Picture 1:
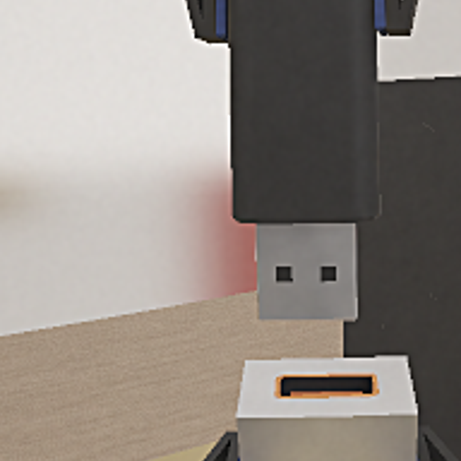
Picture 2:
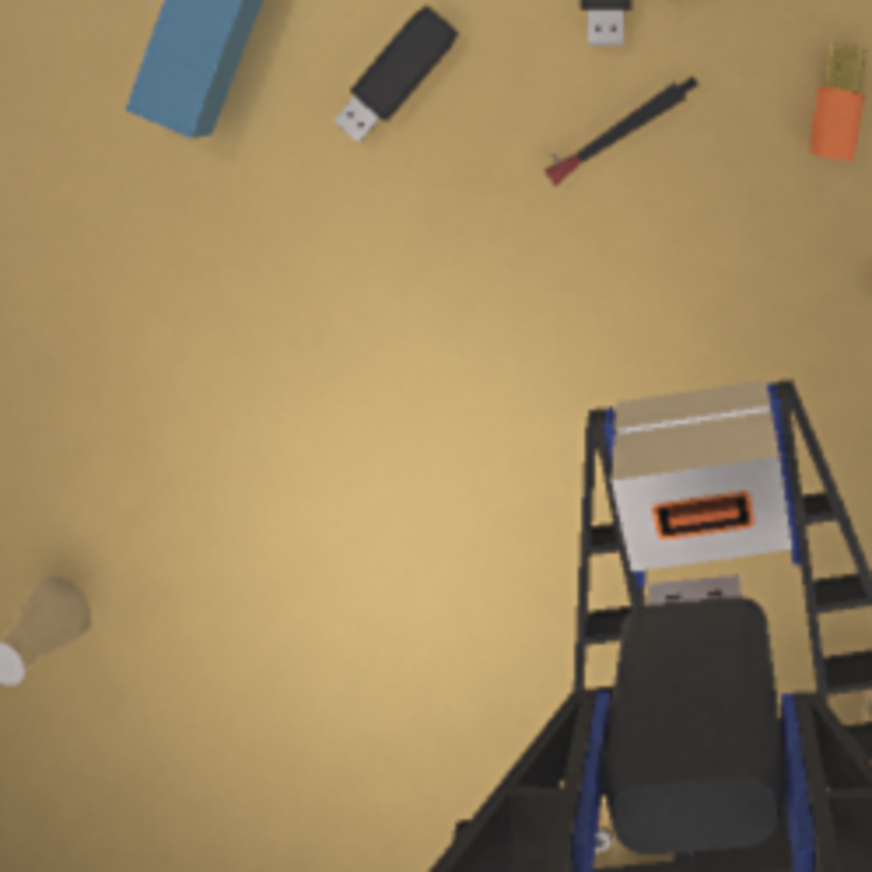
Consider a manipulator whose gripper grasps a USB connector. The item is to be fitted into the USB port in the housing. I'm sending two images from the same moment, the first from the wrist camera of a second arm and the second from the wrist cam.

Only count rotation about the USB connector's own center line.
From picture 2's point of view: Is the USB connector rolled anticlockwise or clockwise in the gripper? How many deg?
anticlockwise, 6°
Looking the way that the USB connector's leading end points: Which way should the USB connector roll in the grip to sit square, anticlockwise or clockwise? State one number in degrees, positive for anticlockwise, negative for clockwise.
-6
